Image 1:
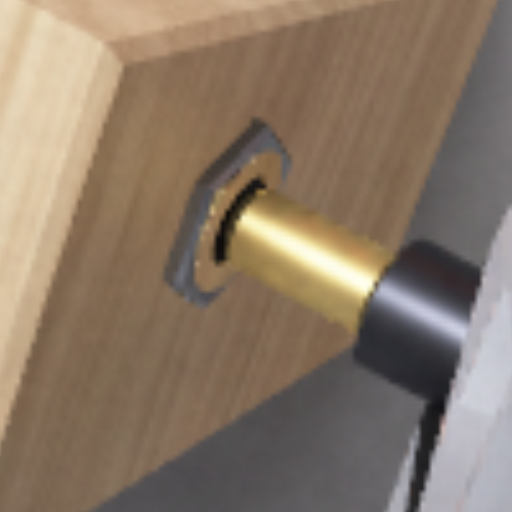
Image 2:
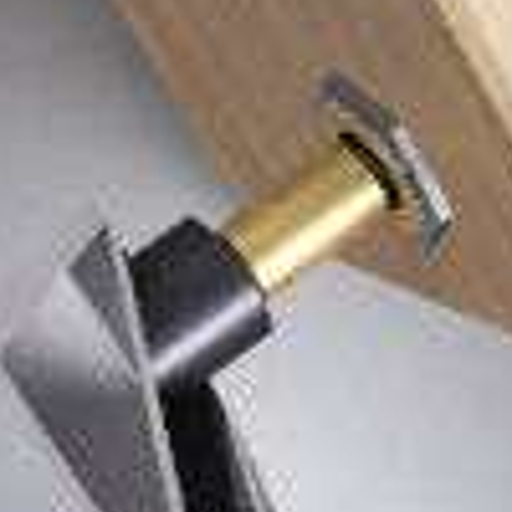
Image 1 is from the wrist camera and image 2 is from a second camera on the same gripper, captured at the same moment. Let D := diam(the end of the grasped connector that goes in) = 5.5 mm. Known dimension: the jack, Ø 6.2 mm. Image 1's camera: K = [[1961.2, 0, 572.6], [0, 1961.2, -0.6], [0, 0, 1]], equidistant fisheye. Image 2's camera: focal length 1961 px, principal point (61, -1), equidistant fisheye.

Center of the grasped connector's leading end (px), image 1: (241, 221)
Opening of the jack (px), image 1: (239, 221)
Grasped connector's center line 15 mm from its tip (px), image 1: (448, 331)
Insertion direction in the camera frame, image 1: [-0.88, -0.41, 0.23]
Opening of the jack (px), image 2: (370, 169)
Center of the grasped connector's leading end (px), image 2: (369, 171)
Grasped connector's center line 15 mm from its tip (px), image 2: (176, 313)
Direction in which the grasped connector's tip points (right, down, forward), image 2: [0.81, -0.55, 0.20]
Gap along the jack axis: 0.2 mm
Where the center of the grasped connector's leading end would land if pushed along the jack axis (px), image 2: (371, 169)
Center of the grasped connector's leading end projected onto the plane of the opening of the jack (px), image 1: (239, 220)
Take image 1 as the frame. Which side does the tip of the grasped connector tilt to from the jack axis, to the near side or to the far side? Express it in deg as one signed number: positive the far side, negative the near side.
0
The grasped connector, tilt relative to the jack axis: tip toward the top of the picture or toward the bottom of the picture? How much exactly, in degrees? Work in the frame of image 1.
0°
